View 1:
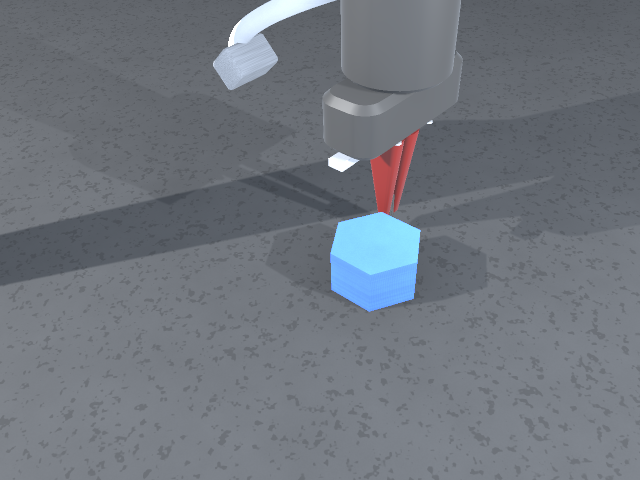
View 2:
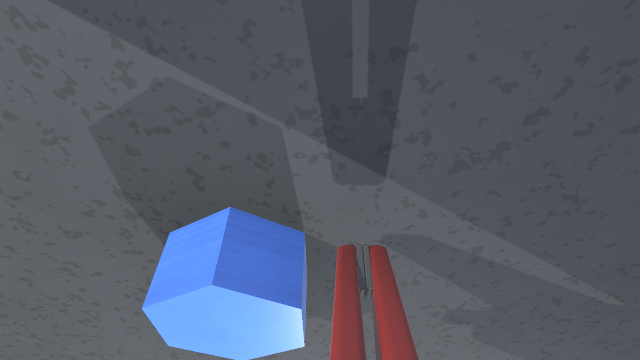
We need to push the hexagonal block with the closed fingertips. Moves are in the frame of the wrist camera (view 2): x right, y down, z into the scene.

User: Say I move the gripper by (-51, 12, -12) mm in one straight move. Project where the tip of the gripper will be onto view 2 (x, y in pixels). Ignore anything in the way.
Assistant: (208, 292)

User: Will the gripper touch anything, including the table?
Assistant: Yes.
